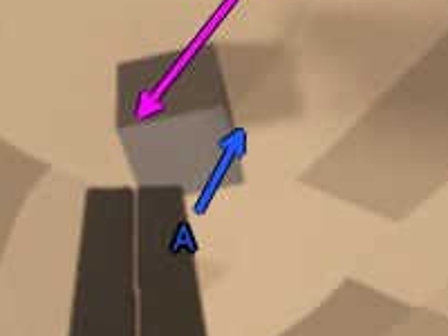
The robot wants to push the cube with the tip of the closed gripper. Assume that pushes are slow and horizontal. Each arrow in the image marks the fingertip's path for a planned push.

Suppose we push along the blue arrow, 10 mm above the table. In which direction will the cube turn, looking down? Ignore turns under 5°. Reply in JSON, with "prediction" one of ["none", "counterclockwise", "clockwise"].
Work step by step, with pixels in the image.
The push goes from (199, 210) to (240, 133).
In the image, it goes mostly up.
The center of mass is at (179, 122). Projected to the push's height, it's at (178, 116).
The push's line passes right of the center of mass.
Pushing up, right of the center of mass, turns it counterclockwise.
Answer: {"prediction": "counterclockwise"}
